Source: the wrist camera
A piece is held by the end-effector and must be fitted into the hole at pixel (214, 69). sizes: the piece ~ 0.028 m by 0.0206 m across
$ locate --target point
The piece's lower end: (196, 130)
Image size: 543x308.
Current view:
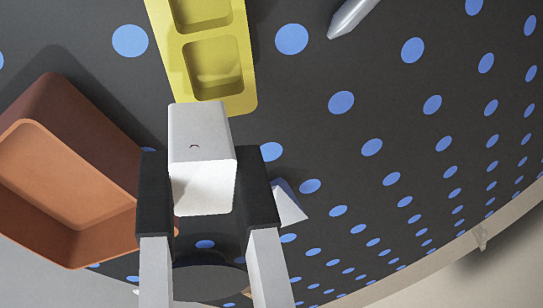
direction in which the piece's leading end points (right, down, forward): [-0.07, -0.69, 0.72]
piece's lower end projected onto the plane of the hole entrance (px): (193, 90)
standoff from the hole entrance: 28.1 mm
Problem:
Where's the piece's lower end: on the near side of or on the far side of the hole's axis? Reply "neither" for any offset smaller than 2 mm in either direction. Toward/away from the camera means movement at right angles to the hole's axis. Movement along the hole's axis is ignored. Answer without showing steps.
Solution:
far side
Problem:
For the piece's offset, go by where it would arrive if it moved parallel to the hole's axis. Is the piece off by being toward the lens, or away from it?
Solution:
Away from the lens, 9.3 mm.
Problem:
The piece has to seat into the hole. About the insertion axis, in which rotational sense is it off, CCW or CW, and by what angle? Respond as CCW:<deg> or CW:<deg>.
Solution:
CW:11
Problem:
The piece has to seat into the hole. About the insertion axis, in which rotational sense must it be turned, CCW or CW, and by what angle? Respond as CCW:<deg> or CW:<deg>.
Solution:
CCW:11
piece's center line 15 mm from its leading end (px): (199, 158)
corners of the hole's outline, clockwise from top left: (180, 44), (236, 32), (245, 92), (195, 102)
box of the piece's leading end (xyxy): [167, 99, 224, 157]
